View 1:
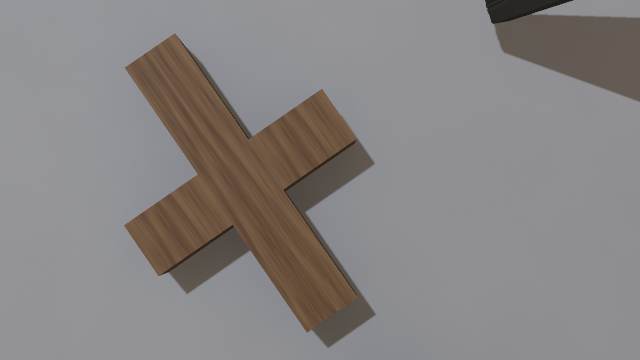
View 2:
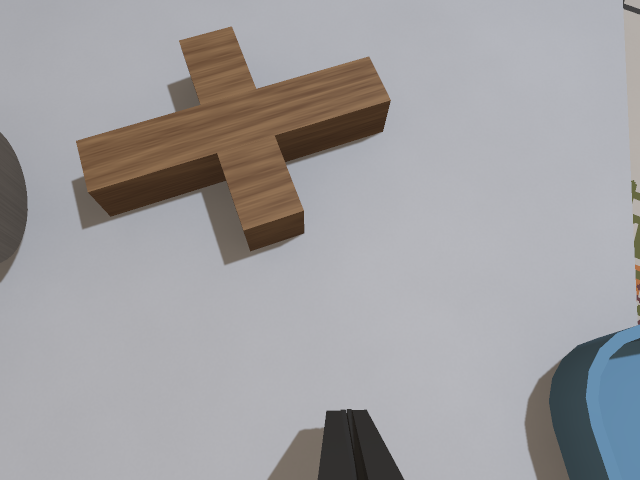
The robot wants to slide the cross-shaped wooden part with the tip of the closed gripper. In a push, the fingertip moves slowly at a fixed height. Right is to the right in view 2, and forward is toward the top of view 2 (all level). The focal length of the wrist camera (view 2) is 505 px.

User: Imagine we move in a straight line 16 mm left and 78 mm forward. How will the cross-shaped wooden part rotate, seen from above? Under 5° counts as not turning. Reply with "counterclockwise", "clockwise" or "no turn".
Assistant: counterclockwise
